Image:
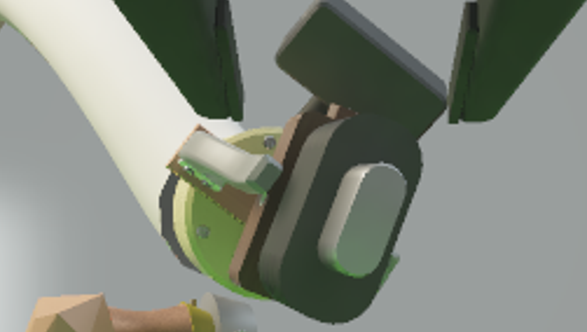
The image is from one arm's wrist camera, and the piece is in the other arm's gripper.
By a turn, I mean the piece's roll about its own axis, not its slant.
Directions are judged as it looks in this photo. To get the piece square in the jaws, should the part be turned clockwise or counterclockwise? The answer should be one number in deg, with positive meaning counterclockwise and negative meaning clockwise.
-15
